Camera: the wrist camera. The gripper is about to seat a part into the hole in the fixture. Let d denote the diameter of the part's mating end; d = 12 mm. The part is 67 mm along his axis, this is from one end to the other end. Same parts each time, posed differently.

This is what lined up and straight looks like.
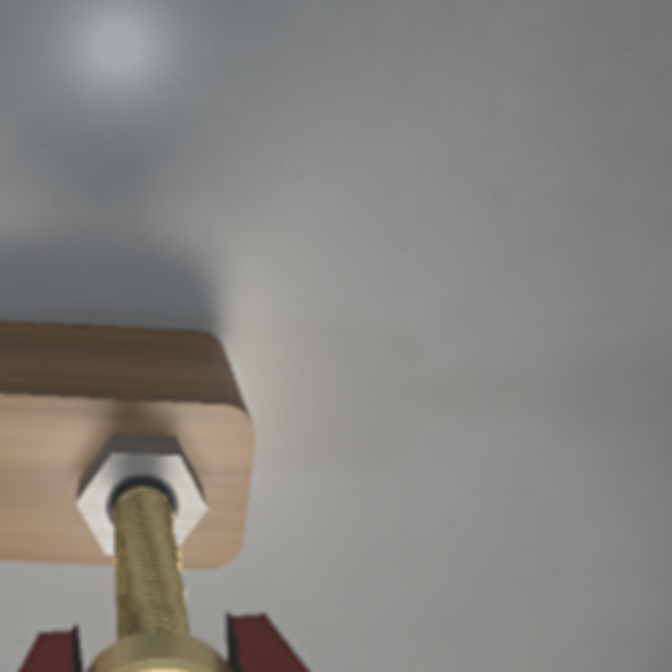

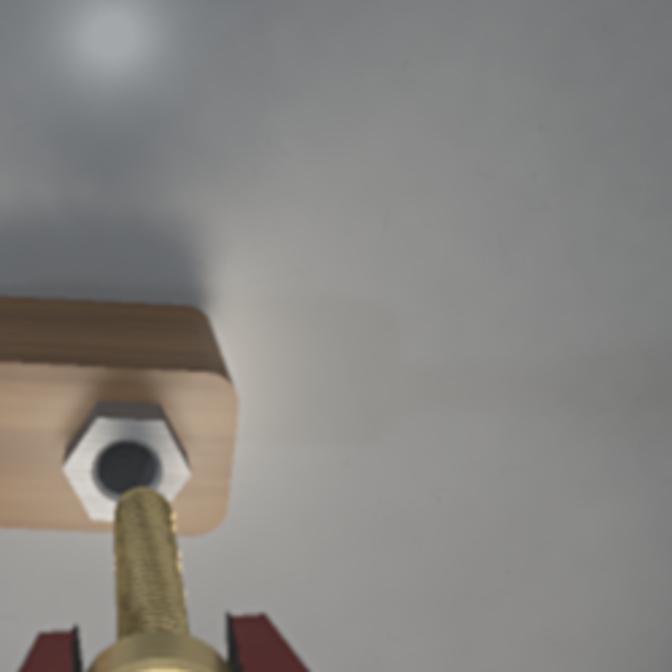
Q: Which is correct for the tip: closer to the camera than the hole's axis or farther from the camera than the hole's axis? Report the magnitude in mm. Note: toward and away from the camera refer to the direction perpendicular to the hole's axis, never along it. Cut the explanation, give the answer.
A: 4.9 mm farther
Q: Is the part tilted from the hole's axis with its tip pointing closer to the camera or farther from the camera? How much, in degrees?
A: 0°

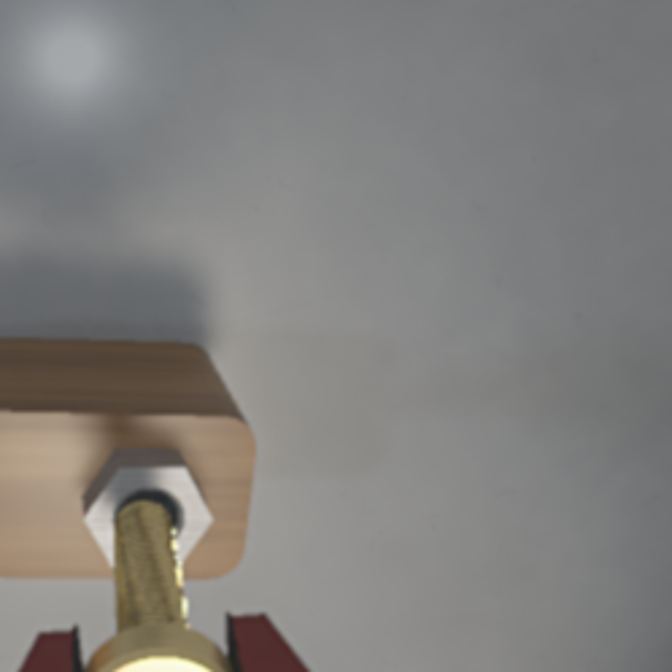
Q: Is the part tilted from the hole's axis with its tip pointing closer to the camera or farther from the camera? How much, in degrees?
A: 4° farther
